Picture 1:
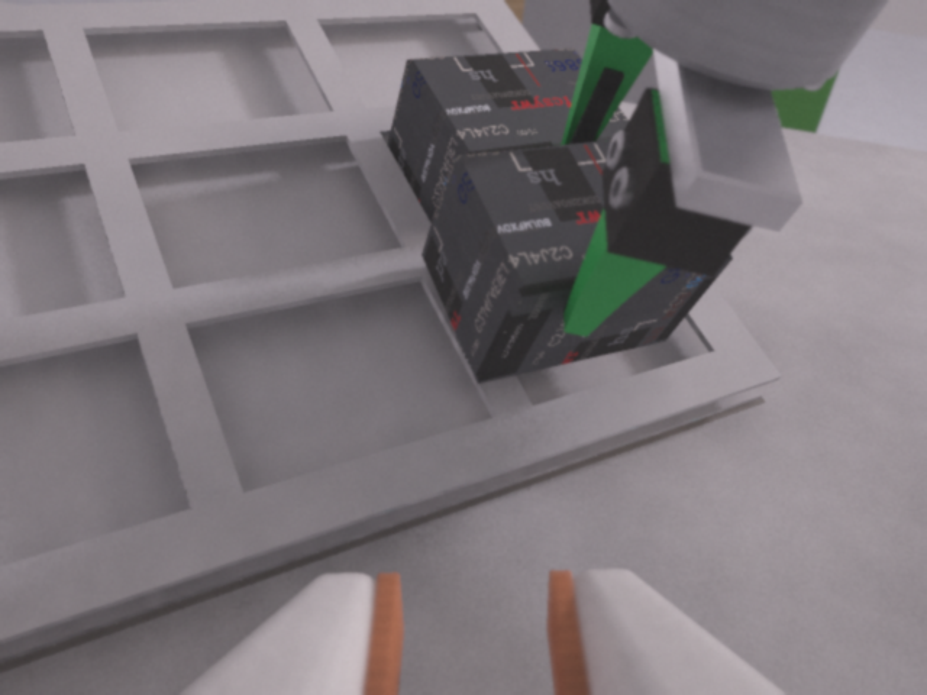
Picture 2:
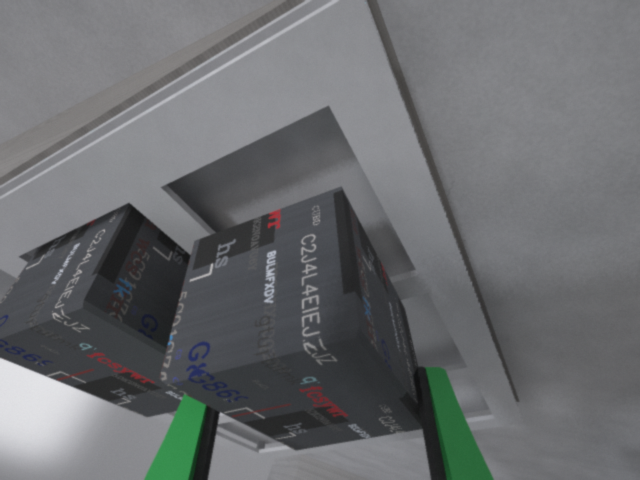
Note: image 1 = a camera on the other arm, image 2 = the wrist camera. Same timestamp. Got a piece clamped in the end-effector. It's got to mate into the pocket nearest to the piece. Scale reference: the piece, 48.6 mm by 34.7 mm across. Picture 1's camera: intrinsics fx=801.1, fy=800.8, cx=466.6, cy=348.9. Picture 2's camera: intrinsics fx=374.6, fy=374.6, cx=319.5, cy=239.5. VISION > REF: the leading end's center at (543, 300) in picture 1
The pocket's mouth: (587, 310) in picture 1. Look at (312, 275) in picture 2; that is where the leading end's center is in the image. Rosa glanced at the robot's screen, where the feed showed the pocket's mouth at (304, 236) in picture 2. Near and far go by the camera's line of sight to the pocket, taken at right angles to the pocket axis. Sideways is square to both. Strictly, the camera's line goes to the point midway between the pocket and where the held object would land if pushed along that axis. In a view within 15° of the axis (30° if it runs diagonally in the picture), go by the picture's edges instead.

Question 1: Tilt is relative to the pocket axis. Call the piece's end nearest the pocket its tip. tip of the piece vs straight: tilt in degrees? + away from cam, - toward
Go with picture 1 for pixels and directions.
+3°

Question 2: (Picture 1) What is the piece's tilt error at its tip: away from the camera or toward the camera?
The tip is off by 3° away from the camera.

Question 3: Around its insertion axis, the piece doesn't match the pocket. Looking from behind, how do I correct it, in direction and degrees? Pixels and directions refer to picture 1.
Counter-clockwise by 3°

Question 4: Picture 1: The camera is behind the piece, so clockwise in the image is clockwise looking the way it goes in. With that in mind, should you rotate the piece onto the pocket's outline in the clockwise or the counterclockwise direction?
Rotate it in the counterclockwise direction.

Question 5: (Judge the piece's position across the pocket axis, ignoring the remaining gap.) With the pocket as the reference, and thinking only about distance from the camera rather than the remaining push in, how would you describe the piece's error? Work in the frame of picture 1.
Closer to the camera than the target

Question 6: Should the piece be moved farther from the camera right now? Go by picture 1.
Yes

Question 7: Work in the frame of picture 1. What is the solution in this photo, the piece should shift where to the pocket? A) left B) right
B

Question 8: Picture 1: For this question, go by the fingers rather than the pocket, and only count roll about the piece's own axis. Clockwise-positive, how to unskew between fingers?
+26°

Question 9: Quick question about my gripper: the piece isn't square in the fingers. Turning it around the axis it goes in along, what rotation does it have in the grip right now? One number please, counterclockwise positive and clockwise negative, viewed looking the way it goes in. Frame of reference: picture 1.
26°
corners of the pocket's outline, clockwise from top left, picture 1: (456, 269), (632, 233), (715, 350), (532, 405)
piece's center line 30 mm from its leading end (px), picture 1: (591, 213)
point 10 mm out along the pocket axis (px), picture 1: (604, 283)
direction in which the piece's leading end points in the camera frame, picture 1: [-0.25, 0.53, 0.81]
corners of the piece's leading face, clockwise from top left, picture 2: (201, 239), (338, 188), (400, 304), (296, 332)
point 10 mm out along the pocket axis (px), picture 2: (303, 269)
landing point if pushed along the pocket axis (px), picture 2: (313, 268)
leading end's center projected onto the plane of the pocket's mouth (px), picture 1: (540, 307)

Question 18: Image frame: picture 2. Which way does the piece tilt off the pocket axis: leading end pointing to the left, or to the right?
left

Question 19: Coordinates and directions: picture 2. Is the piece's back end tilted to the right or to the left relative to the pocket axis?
right
